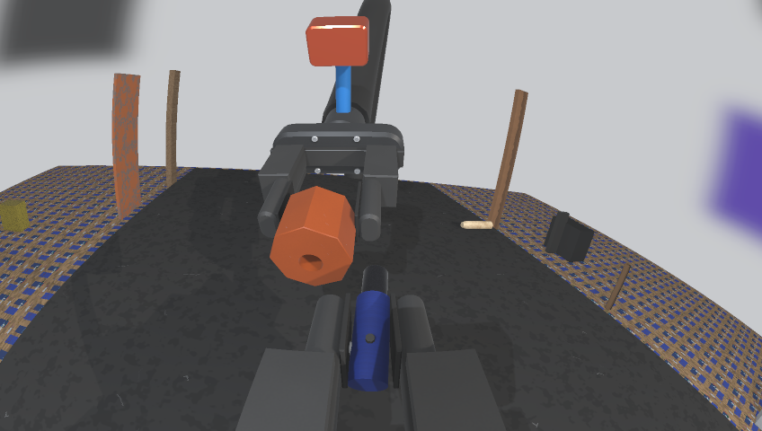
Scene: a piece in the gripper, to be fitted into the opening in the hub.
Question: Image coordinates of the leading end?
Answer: [375, 272]

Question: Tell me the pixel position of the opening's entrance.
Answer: [310, 263]

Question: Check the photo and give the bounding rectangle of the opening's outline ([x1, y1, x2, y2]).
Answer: [298, 254, 322, 271]

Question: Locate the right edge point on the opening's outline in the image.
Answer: [322, 264]

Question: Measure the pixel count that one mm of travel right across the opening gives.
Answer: 1.9

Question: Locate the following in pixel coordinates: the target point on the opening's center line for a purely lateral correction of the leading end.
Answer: [308, 274]

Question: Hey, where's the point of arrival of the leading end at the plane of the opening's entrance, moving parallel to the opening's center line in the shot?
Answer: [376, 261]

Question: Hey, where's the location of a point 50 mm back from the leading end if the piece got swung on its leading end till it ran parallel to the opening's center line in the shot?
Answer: [373, 366]

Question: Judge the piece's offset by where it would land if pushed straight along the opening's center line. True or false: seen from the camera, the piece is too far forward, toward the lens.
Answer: True

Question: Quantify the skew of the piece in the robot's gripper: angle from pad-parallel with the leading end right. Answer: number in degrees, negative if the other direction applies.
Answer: 4

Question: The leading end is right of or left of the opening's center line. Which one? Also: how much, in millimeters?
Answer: Right, 33.7 mm

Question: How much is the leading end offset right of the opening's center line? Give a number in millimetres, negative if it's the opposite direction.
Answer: 33.7

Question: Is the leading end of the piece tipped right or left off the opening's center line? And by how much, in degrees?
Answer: Right, 2°

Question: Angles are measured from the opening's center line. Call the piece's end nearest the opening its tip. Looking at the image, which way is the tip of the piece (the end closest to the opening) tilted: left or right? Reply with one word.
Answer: right
